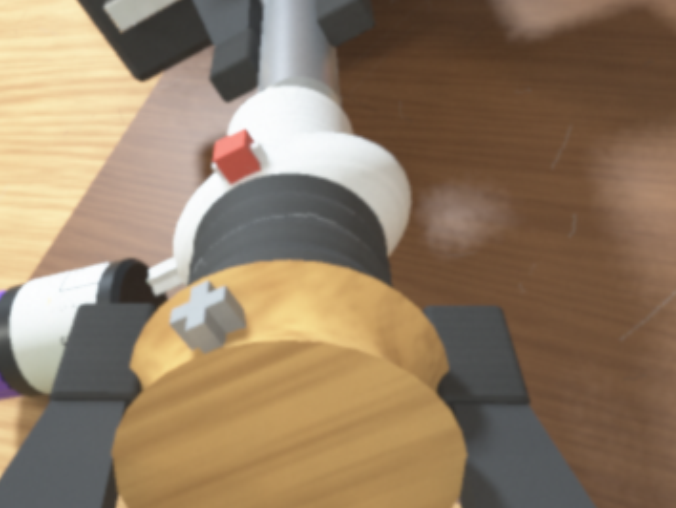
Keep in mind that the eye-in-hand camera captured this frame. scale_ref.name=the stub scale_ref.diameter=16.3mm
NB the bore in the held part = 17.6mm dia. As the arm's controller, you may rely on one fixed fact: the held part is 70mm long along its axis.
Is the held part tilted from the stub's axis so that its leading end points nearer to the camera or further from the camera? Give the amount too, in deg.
0.0°
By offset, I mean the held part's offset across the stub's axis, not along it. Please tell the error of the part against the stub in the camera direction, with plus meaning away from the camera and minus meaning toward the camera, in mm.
-3 mm
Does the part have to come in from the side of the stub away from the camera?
No
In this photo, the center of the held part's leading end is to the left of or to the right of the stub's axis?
Left
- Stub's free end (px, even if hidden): (299, 120)
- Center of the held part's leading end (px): (290, 142)
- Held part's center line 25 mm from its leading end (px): (289, 226)
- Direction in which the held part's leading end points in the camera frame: [0.01, -0.52, 0.85]
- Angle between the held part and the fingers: 0.0°
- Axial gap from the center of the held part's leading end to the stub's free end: 13 mm
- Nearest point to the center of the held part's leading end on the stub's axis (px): (299, 157)
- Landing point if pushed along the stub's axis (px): (290, 106)
